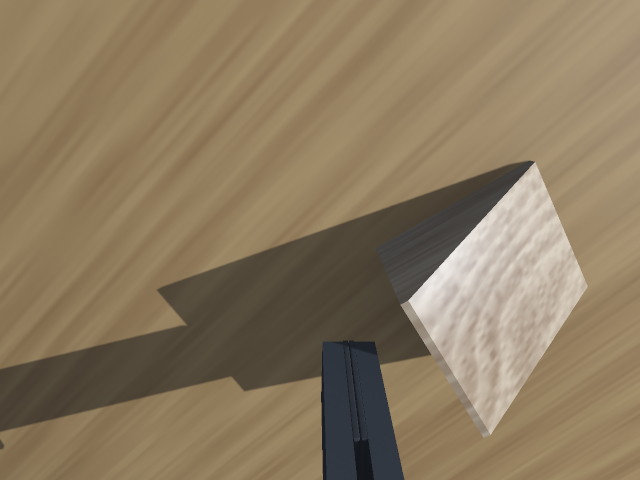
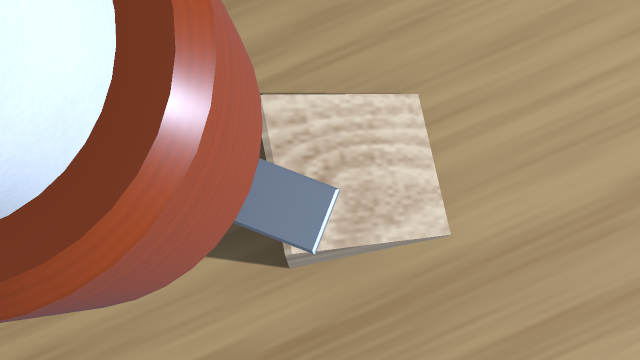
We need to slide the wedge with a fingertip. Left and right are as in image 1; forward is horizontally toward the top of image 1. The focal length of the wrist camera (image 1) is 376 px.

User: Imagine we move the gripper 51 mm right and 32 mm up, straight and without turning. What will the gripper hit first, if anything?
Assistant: The wedge
